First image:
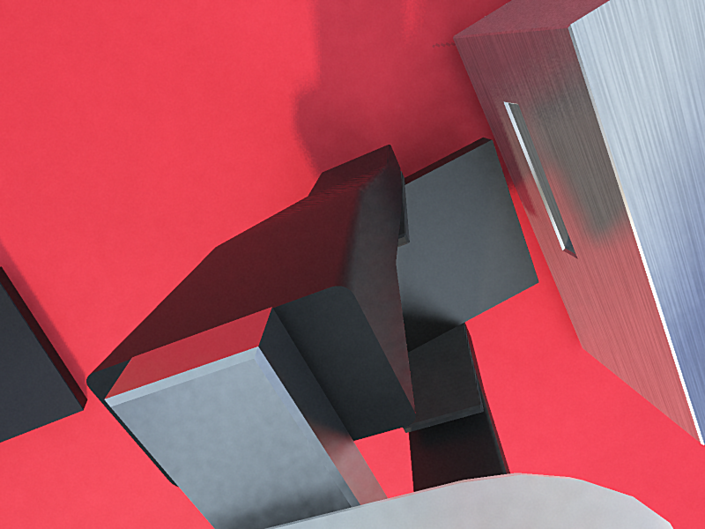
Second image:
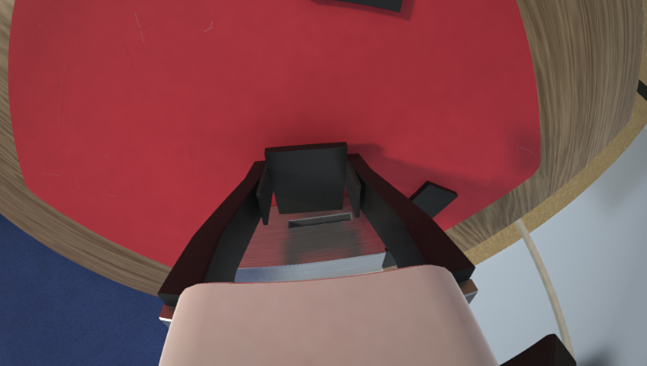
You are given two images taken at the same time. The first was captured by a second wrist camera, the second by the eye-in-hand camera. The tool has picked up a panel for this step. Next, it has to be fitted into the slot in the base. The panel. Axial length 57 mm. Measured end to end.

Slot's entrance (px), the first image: (542, 184)
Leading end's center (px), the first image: (513, 213)
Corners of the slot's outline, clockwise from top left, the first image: (505, 104), (517, 106), (575, 256), (563, 249)
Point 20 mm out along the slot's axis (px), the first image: (477, 224)
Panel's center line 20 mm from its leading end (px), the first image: (449, 246)
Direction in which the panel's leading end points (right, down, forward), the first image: [0.89, -0.46, 0.03]
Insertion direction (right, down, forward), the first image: [0.85, -0.53, 0.00]
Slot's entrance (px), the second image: (320, 220)
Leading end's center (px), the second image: (310, 209)
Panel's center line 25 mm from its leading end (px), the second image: (308, 186)
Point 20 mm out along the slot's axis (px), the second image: (317, 204)
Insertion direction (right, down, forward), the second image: [0.09, 0.67, 0.74]
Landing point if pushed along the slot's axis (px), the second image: (312, 216)
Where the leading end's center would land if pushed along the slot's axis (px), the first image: (539, 196)
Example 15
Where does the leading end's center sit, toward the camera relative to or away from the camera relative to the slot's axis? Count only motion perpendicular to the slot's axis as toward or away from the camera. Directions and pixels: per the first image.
Away
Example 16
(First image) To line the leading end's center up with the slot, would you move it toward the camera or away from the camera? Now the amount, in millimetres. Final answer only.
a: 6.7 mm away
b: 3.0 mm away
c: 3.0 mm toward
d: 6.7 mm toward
d
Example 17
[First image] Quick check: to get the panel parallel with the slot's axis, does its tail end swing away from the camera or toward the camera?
Away
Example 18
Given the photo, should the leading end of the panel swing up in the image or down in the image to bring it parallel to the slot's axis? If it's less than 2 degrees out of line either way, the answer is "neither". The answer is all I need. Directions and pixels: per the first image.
Up
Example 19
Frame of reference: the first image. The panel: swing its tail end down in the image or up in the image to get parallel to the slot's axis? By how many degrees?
4 degrees down
